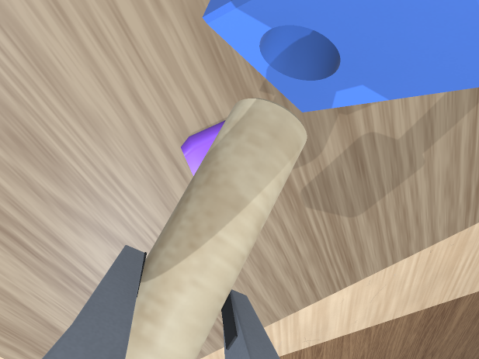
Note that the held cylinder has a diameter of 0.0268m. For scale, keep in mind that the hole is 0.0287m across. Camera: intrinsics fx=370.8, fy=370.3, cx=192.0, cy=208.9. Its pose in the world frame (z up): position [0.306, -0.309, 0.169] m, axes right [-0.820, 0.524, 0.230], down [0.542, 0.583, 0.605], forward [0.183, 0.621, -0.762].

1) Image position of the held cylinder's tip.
[270, 122]
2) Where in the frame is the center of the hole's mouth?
[298, 55]
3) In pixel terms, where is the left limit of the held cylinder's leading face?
[238, 107]
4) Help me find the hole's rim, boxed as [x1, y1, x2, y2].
[259, 25, 340, 80]
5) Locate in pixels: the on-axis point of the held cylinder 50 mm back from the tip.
[199, 253]
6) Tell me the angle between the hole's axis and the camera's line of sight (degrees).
56°
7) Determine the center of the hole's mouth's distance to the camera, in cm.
14.5 cm
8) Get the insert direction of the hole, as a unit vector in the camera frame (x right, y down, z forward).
[0.39, -0.91, 0.14]
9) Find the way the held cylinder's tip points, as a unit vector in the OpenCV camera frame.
[0.48, -0.85, 0.23]
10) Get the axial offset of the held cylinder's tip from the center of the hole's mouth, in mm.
27.3 mm
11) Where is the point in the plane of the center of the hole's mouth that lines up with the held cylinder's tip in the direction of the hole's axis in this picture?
[298, 53]
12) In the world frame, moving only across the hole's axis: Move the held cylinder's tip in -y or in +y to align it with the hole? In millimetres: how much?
+y, 0.8 mm
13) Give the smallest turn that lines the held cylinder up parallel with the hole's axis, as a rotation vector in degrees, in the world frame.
[-4, -1, 6]
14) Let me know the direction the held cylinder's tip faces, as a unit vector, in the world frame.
[-0.81, -0.10, -0.58]
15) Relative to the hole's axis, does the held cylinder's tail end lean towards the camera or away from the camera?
Towards
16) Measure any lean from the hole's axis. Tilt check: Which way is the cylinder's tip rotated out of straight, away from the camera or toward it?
The tip is rotated 6° away from the camera.
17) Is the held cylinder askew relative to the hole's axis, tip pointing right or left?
Right
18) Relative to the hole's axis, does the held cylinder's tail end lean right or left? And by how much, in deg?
Left, 6°
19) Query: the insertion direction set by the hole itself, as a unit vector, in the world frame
[-0.78, -0.24, -0.57]
